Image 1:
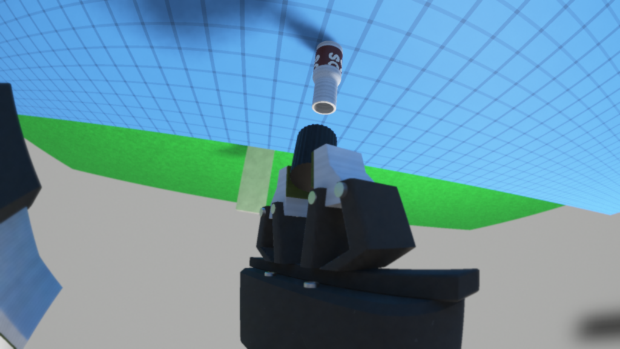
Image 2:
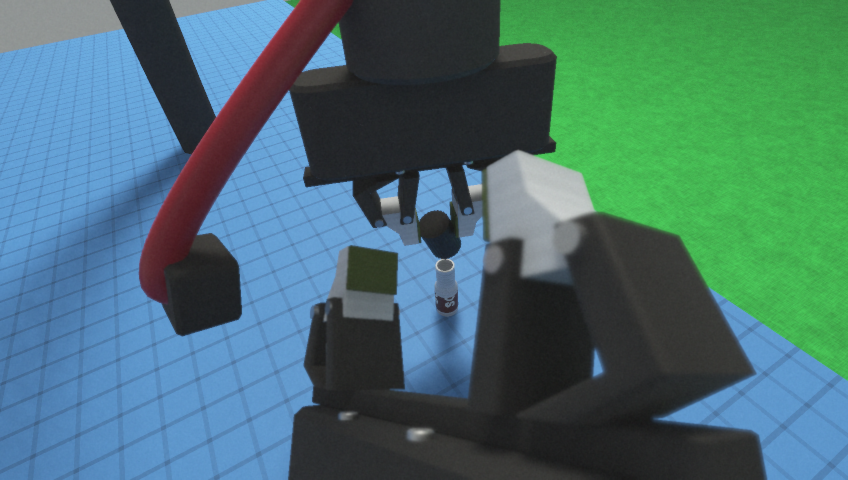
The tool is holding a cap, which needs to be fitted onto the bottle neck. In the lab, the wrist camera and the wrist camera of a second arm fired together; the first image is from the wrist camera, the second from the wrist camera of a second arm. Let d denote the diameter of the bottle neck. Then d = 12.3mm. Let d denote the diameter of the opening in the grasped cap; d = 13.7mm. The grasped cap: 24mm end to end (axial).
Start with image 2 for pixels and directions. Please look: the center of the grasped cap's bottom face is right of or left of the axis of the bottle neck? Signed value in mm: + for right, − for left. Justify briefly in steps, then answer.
Leading end at [446, 245], bottle neck at [444, 265]
Gap along the axis ≈ 17.9 mm
Pushed straight on, it lands at [447, 266]
Its miss has a component of 2.2 px right
Scale that way ≈ 1.58 px/mm
Offset = 2.2 / 1.58 = 1.4 mm
So: 1.4

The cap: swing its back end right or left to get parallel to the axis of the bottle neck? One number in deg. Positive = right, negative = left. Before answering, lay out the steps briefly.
Leading end at [446, 245]
20 mm back along its center line: [435, 228]
If it were straight, that would be at [445, 220]
The difference has a component of 10.0 px left
At about 1.75 px/mm, that's 10.0 / 1.75 = 5.7 mm
Its back end leans asin(5.7 / 20) = 17° that way, so its leading end points right
So: 17

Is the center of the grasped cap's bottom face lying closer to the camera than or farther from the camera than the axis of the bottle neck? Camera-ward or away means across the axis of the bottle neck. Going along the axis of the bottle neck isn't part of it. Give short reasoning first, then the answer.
Image 2: leading end at [446, 245], bottle neck at [444, 265]
Image 1: leading end at [317, 139], bottle neck at [323, 108]
Let g be the gap along the axis, d the offset away from image 2's camera, and s the offset to the right in image 2
s ≈ 1.4 mm
In image 2 it looks 11.8 mm out along the axis: 0.7 g + 0.72 d = 11.8
In image 1 it looks -1.7 mm across the axis (right is positive): 0.77 d - 0.64 s = -1.7
Solving: g = 17.9 mm, d = -1.0 mm
So: closer

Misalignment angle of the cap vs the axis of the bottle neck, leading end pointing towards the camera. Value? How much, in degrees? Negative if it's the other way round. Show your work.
Leading end at [446, 245]
20 mm back along its center line: [435, 228]
If it were straight, that would be at [445, 220]
The difference has a component of 5.4 px closer to the camera
At about 1.13 px/mm, that's 5.4 / 1.13 = 4.8 mm
Its back end leans asin(4.8 / 20) = 14° that way, so its leading end points farther from the camera
So: -14
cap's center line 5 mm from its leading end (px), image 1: [316, 146]
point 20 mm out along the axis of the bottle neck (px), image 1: [320, 143]
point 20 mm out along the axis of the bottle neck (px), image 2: [443, 242]
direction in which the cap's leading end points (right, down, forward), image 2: [0.35, 0.51, 0.79]
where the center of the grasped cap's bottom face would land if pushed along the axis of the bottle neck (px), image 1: [320, 108]

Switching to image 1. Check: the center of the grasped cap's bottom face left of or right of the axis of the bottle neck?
left

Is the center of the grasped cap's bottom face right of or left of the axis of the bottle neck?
left
